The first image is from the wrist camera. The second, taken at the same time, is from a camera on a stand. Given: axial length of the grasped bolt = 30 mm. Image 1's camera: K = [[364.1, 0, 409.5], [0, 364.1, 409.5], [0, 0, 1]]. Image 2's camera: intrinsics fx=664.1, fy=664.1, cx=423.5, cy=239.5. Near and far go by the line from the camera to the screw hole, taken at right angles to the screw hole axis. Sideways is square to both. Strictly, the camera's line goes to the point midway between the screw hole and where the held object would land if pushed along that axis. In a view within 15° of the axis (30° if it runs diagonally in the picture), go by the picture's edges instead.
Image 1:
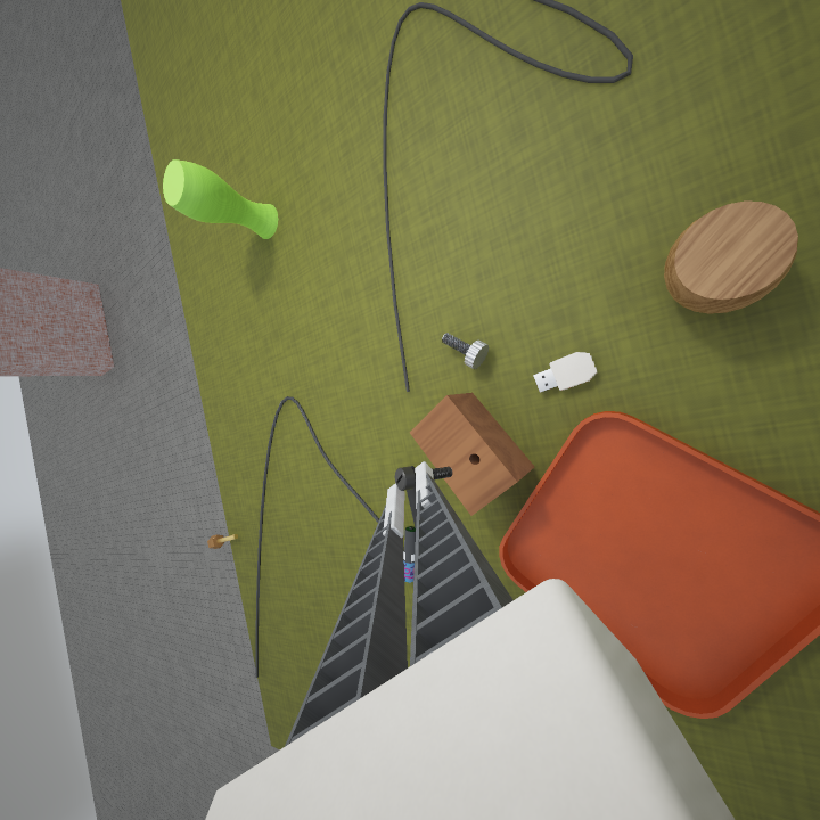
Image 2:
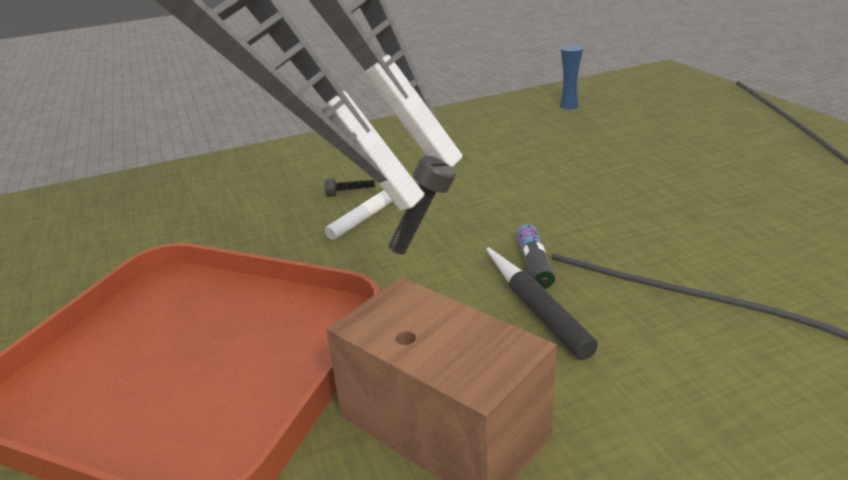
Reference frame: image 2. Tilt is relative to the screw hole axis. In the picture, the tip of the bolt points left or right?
left
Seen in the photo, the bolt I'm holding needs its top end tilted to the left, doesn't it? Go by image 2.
Yes
